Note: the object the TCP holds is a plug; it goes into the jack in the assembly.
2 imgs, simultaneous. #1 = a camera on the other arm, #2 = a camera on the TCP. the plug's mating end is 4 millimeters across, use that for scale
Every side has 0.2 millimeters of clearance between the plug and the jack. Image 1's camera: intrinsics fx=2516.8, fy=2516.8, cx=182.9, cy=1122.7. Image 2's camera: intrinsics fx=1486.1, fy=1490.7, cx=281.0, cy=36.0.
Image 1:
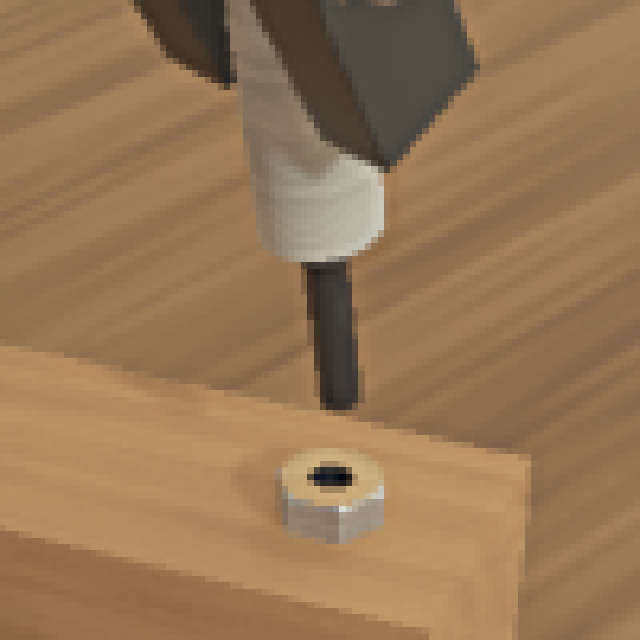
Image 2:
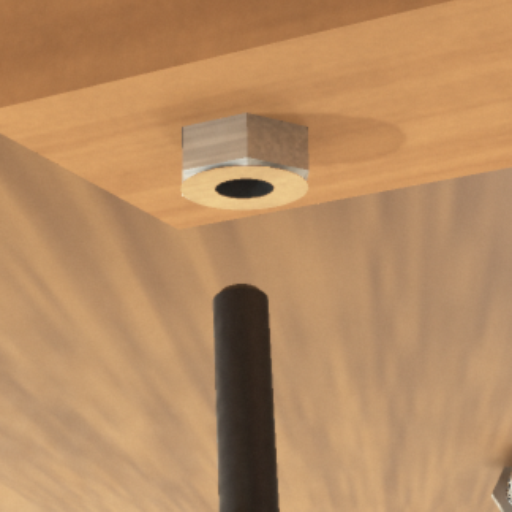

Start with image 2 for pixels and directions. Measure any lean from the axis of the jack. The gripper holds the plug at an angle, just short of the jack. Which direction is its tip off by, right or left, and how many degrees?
Left, 2 degrees
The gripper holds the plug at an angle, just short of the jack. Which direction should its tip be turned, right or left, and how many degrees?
Right, 2 degrees
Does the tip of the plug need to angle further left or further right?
Further right
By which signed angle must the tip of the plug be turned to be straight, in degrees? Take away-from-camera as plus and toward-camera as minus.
-9°
